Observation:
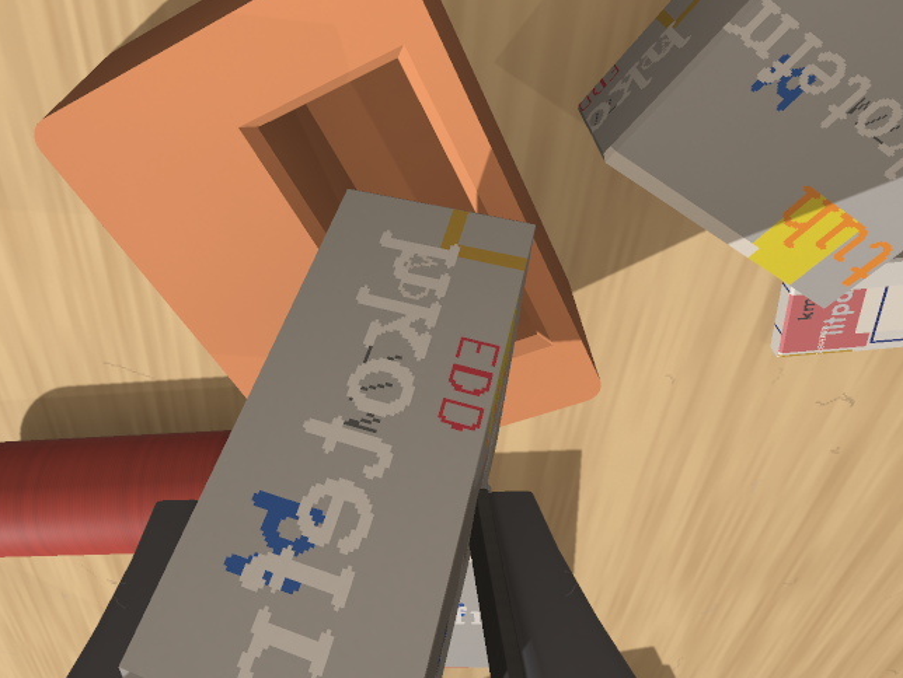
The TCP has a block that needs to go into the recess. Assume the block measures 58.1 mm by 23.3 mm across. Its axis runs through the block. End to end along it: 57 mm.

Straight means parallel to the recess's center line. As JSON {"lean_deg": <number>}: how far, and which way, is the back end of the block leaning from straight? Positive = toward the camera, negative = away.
{"lean_deg": -15.9}

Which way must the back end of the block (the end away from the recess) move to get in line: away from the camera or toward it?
Toward it

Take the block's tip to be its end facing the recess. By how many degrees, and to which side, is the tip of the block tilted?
17.0° to the right

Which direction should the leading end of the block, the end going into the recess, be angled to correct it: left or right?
left

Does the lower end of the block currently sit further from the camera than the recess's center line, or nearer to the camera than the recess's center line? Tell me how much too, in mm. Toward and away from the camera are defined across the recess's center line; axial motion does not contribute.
3 mm further

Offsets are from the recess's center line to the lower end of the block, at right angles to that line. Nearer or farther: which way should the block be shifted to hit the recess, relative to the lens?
Nearer

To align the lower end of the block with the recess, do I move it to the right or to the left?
Left

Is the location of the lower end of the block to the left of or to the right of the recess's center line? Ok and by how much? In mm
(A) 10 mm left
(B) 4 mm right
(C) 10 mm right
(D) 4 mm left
B

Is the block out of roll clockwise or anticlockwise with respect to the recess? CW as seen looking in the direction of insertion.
Clockwise

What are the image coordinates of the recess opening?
(408, 245)

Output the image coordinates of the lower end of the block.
(436, 333)

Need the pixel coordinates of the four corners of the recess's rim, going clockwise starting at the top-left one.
(255, 132), (397, 62), (539, 341), (417, 381)

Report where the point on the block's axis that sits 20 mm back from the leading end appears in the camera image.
(399, 451)

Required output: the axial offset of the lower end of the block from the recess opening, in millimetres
19

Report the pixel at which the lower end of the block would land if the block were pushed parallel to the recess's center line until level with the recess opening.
(432, 260)
